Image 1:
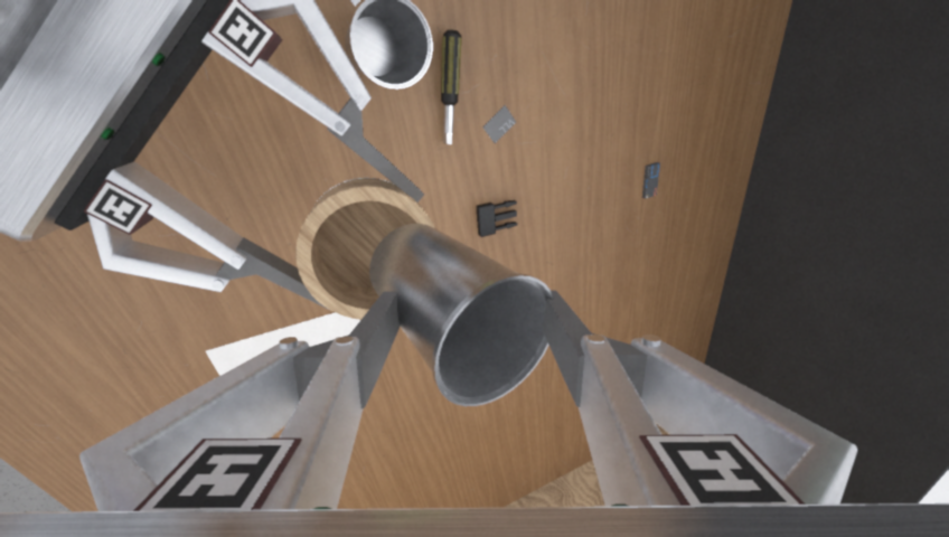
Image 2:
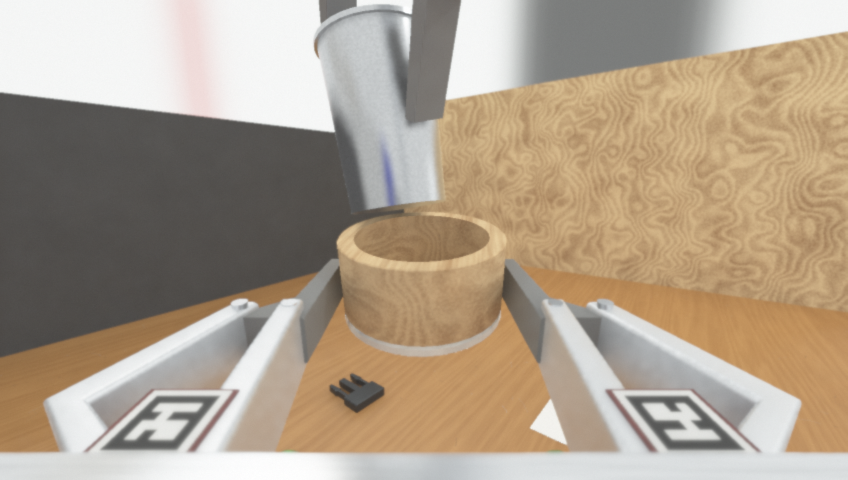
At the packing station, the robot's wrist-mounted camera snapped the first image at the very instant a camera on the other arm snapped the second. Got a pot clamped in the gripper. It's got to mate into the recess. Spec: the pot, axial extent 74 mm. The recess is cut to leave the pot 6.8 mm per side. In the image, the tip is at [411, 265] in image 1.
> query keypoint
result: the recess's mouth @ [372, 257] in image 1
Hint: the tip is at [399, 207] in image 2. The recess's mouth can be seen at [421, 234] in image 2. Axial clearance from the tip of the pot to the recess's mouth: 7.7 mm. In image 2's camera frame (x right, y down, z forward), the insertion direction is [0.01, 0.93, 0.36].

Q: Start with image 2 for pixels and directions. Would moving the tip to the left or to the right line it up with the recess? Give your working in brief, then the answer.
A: Tip at [399, 207], recess at [421, 234]
Gap along the axis ≈ 7.7 mm
Pushed straight in, it lands at [399, 223]
Its miss has a component of 21.6 px to the left
Scale that way ≈ 2.25 px/mm
Offset = 21.6 / 2.25 = 9.6 mm
Final answer: right
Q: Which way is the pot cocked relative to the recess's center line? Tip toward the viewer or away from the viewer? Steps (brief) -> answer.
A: If it were straight, the pot would be seen about 75° from end-on
It's seen about 93° from end-on
Its tail end leans 93 - 75 = 18° away from the viewer, so its tip points toward the viewer
Final answer: toward
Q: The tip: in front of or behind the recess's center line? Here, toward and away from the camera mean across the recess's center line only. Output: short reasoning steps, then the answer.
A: Image 2: tip at [399, 207], recess at [421, 234]
Image 1: tip at [411, 265], recess at [372, 257]
Let g be the gap along the axis, d the offset away from image 2's camera, and s the offset to the right in image 2
s ≈ -9.6 mm
In image 2 it looks 12.6 mm out along the axis: 0.94 g + 0.34 d + 0.01 s = 12.6
In image 1 it looks 18.6 mm across the axis (right is positive): 0.78 d - 0.63 s = 18.6
Solving: g = 7.7 mm, d = 16.1 mm
Final answer: behind
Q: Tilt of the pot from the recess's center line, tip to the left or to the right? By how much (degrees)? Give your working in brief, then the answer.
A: Tip at [399, 207]
50 mm back along its center line: [382, 96]
If it were straight, that would be at [394, 87]
The difference has a component of 13.9 px to the left
At about 2.35 px/mm, that's 13.9 / 2.35 = 5.9 mm
Its tail end leans asin(5.9 / 50) = 7° that way, so its tip points to the right
Final answer: right, 7°
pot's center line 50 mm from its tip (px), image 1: [465, 312]
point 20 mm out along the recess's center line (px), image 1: [373, 271]
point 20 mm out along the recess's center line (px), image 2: [420, 187]
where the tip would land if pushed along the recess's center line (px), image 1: [410, 260]
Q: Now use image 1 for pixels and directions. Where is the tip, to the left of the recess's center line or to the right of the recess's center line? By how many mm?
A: right, 18.0 mm
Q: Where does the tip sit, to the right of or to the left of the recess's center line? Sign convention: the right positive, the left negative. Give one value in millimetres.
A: 18.0
